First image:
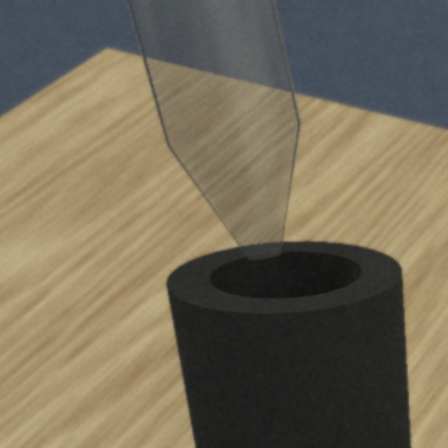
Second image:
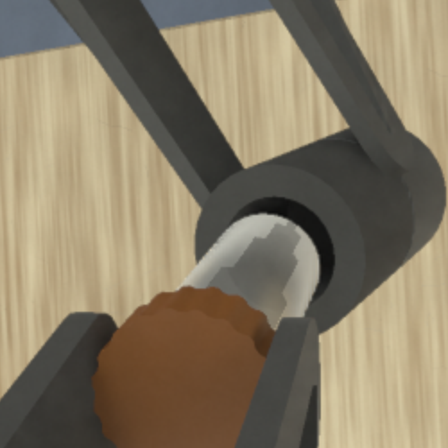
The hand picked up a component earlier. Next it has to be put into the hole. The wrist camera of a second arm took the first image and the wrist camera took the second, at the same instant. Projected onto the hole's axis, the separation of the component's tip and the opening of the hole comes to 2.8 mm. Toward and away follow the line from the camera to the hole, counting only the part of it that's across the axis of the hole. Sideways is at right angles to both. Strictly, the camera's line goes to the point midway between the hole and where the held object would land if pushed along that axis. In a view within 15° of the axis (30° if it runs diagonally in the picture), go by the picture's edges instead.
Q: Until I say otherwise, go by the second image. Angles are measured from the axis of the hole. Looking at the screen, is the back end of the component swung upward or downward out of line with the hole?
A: downward
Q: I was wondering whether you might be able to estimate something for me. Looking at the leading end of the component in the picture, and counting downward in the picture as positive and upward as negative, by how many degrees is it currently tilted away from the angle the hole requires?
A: -7.1°
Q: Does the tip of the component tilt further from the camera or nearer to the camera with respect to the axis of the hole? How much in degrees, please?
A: further, 9.0 deg
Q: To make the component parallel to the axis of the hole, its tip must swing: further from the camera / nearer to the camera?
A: nearer
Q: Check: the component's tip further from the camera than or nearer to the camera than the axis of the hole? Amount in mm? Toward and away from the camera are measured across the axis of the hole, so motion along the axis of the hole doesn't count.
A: nearer, 2.4 mm
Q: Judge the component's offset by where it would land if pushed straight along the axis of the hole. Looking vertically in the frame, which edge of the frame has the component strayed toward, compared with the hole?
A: The top edge
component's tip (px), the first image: (264, 256)
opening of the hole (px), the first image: (286, 273)
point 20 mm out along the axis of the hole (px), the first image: (269, 123)
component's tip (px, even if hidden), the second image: (279, 245)
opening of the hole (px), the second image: (278, 254)
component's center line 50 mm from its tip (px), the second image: (229, 326)
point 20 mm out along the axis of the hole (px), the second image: (238, 280)
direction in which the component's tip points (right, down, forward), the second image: [0.00, -0.34, 0.94]
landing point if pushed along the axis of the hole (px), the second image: (285, 241)
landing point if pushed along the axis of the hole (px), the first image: (267, 276)
